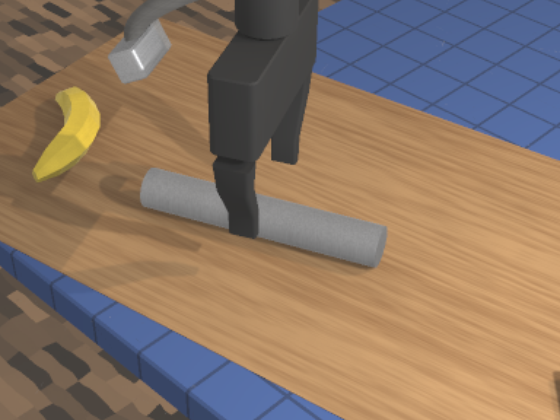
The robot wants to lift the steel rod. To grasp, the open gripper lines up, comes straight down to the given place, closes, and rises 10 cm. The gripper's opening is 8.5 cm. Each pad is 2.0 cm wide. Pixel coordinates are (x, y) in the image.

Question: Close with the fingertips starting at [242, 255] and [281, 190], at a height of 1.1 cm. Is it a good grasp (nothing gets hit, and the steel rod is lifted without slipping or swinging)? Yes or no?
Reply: Yes
